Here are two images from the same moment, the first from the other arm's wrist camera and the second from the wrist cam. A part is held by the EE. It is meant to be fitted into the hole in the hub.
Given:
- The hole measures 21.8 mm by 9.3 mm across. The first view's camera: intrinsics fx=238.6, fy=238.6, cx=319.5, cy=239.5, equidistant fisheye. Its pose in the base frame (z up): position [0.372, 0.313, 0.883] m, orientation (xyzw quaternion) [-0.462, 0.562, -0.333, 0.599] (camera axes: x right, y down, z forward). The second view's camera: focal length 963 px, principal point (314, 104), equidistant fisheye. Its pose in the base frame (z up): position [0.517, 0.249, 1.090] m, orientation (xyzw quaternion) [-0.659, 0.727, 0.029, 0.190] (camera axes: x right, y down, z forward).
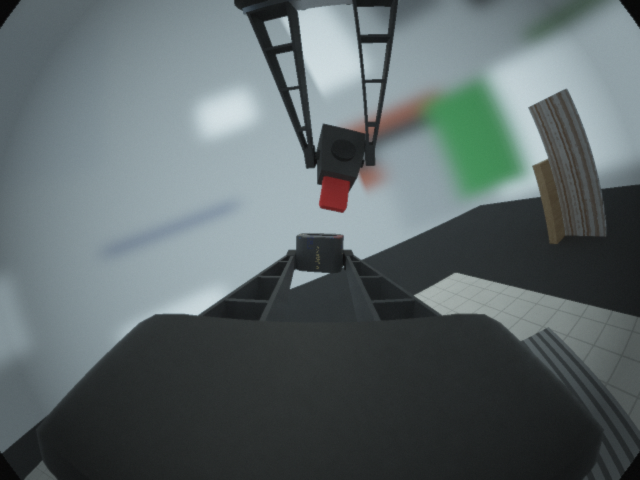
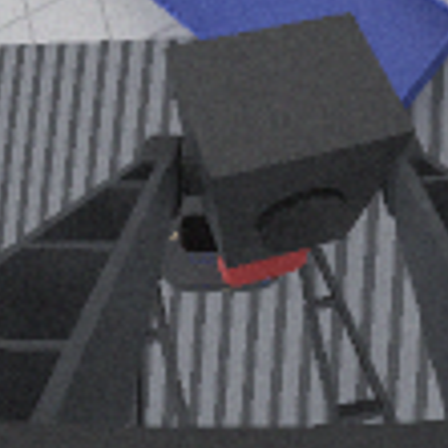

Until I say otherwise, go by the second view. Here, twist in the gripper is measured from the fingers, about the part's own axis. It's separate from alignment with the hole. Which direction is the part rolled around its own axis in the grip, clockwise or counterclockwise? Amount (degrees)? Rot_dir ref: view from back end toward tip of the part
counterclockwise, 19°

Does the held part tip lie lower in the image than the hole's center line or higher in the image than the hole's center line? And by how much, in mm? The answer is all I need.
lower, 9.9 mm

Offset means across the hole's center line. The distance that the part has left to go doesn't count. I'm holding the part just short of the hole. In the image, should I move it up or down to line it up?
up

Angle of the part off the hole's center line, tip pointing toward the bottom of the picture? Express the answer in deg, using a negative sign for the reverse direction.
26

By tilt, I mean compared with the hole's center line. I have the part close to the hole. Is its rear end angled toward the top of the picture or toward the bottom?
Top

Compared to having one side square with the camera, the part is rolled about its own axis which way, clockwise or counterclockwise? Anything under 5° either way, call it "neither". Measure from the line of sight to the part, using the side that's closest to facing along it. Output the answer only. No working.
counterclockwise

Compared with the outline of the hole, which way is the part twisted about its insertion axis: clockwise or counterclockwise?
It's twisted counterclockwise.

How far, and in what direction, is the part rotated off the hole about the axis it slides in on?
16 degrees counterclockwise

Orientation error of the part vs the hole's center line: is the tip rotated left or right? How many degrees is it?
left, 2°
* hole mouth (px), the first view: (321, 235)
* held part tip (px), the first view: (332, 209)
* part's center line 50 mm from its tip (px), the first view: (340, 151)
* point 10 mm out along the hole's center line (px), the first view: (322, 221)
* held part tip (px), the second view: (261, 267)
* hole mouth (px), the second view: (224, 232)
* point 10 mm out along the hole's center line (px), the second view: (223, 228)
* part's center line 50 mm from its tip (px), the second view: (281, 130)
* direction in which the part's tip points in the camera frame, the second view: [-0.11, 0.64, 0.76]
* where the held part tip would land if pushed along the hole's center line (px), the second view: (259, 273)
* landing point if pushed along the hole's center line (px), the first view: (331, 237)
